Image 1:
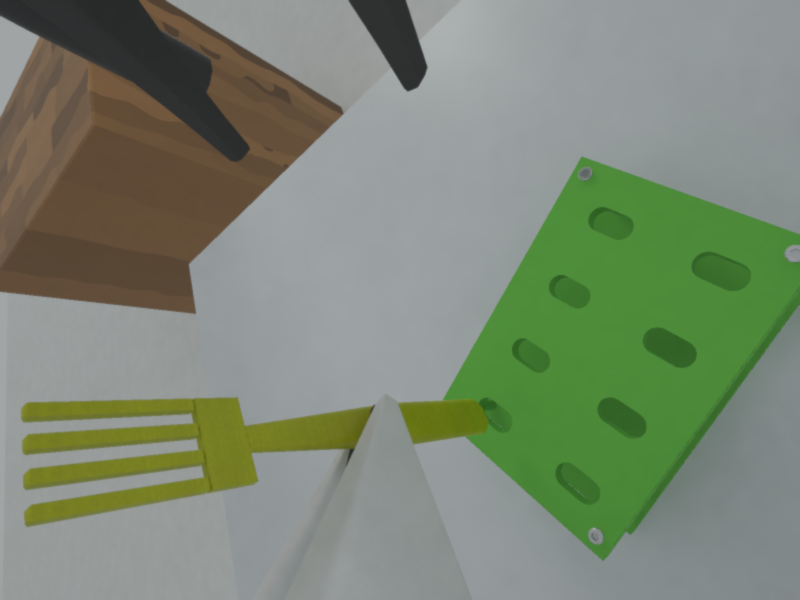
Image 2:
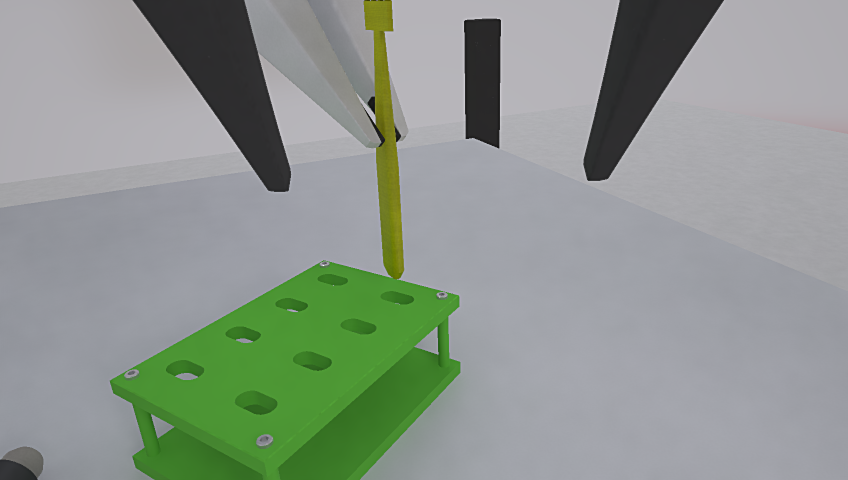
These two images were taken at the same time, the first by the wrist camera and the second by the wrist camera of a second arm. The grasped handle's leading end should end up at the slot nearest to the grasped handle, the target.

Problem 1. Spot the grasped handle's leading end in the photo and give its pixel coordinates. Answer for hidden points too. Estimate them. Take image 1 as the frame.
(481, 415)

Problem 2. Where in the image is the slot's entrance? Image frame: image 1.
(494, 415)

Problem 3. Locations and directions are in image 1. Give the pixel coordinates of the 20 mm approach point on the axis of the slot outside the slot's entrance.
(467, 418)

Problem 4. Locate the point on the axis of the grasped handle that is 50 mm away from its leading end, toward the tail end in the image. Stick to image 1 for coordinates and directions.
(395, 424)

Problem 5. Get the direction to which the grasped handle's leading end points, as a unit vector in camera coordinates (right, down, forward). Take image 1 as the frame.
[0.62, 0.13, 0.77]

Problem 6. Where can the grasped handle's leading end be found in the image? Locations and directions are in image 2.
(394, 275)

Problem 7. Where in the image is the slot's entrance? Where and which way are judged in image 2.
(397, 297)

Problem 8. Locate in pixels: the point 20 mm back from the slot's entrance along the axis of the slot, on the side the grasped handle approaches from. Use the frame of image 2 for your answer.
(394, 256)

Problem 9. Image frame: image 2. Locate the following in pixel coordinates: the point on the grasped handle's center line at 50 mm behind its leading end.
(387, 162)

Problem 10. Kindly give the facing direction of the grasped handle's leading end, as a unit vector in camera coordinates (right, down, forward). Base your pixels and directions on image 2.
[0.04, 0.92, 0.39]

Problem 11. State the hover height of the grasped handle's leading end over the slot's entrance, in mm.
11.1 mm

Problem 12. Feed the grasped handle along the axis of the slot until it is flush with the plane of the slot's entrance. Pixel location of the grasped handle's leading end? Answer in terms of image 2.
(395, 298)

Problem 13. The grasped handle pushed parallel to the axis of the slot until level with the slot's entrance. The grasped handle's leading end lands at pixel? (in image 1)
(495, 414)

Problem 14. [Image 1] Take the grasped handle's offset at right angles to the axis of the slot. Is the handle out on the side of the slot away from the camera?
No

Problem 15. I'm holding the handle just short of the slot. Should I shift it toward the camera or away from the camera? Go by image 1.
I should shift it away from the camera.

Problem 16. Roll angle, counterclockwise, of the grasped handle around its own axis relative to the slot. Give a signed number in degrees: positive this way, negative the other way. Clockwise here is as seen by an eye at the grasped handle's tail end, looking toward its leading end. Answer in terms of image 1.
-26.6

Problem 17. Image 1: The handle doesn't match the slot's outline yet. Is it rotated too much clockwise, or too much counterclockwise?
It's rotated too much clockwise.

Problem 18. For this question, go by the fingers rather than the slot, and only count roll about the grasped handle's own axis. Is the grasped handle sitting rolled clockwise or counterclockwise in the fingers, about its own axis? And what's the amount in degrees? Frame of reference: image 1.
Clockwise, 14.2 deg

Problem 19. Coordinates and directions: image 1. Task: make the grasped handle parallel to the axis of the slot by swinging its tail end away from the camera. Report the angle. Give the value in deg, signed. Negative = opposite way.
-0.2

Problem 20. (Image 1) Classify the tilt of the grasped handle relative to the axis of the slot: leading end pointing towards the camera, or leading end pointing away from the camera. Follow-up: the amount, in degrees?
Towards, 0.2 deg

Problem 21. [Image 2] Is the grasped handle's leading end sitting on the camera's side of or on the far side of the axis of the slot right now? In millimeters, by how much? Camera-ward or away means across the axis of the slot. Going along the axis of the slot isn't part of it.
Camera's side, 0.4 mm
